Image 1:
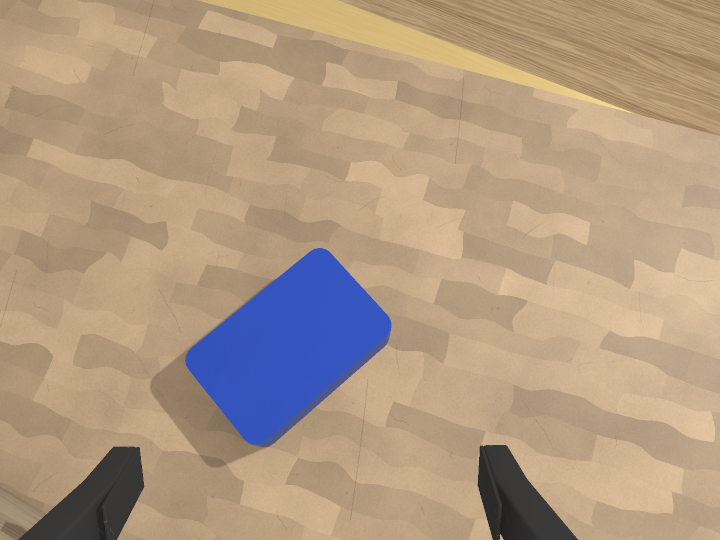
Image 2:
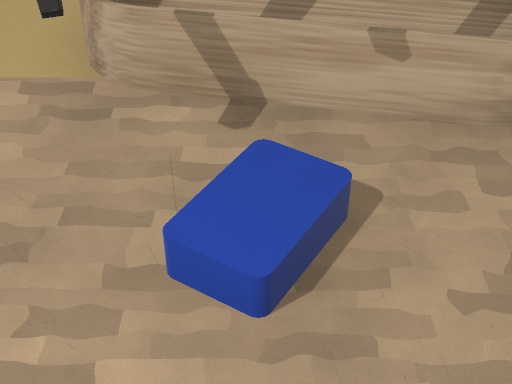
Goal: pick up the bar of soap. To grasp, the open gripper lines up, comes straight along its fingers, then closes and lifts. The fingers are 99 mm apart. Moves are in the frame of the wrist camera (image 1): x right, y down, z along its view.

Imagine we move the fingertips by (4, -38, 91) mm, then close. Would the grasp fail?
Yes

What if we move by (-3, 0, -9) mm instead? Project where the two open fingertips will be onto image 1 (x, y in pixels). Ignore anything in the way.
(119, 476) and (472, 475)

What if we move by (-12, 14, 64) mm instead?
(166, 452) and (418, 451)

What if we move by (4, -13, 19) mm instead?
(172, 407) and (479, 406)

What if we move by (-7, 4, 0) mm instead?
(119, 479) and (455, 477)

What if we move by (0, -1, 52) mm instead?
(187, 422) and (453, 421)

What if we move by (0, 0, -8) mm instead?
(133, 474) and (483, 473)

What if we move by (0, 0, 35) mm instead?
(175, 436) and (460, 435)

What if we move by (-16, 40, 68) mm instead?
(157, 517) and (406, 516)
